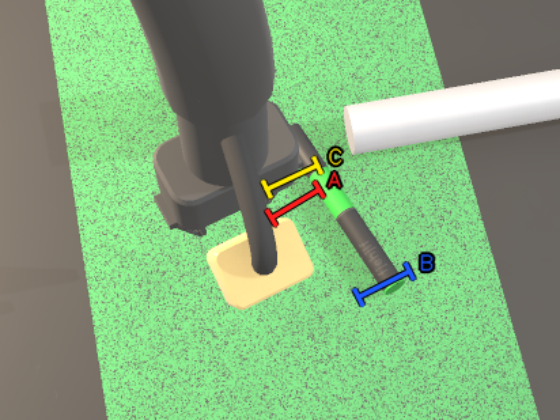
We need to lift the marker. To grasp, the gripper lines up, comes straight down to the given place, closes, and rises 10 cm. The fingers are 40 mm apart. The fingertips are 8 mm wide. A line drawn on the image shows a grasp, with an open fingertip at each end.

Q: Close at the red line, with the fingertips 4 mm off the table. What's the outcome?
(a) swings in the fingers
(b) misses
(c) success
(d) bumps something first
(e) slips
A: d
